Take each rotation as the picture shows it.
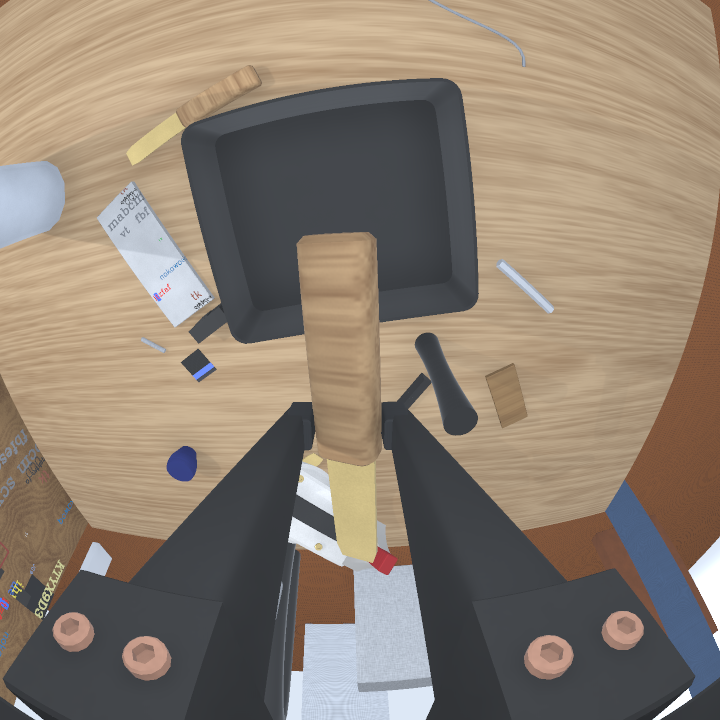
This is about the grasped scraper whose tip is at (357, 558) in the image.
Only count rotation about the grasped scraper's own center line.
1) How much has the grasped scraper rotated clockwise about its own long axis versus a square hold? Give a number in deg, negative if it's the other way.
23
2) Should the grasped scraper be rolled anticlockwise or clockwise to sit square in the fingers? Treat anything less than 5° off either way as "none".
anticlockwise
